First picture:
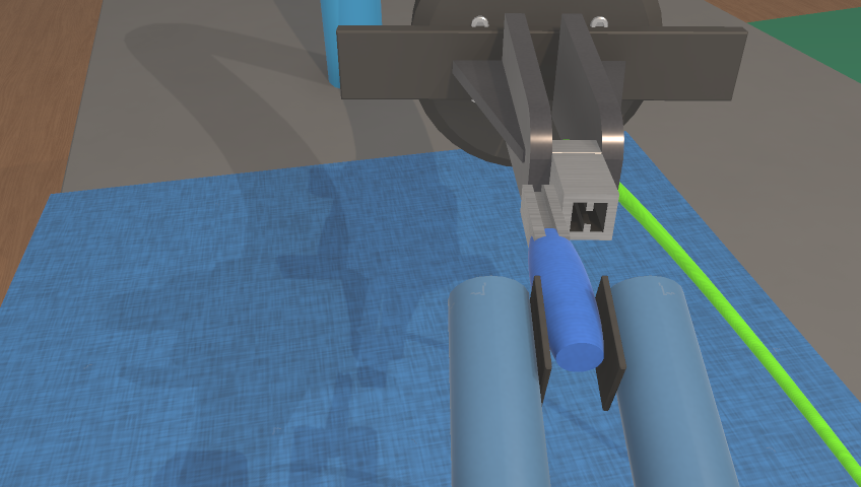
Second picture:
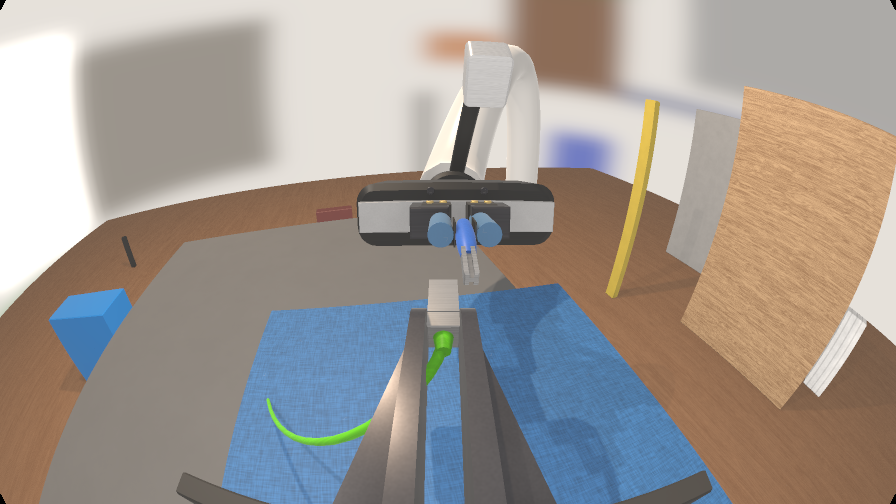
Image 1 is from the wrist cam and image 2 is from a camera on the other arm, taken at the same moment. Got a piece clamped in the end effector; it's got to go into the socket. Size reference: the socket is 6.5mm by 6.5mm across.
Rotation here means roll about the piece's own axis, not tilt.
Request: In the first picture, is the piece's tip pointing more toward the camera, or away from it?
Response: Away
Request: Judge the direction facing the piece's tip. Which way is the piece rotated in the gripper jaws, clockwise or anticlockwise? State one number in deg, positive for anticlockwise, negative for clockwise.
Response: 0.0
